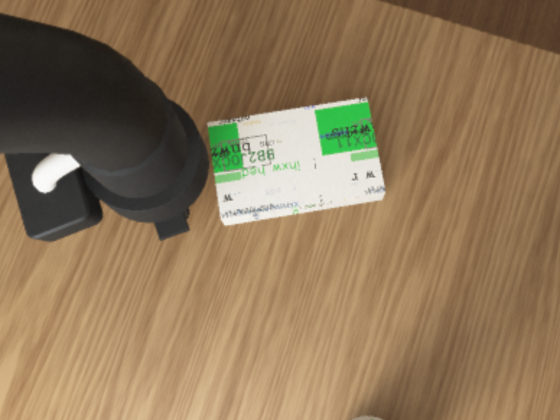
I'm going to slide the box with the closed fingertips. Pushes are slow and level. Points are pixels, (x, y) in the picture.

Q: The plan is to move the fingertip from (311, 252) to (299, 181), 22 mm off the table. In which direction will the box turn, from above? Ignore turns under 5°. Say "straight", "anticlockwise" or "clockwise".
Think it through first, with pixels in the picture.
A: In the picture, it goes mostly up.
The center of mass is at (295, 161).
The push's line passes through the center of mass.
Pushing up, through the center of mass, slides it with almost no turn.
Answer: straight
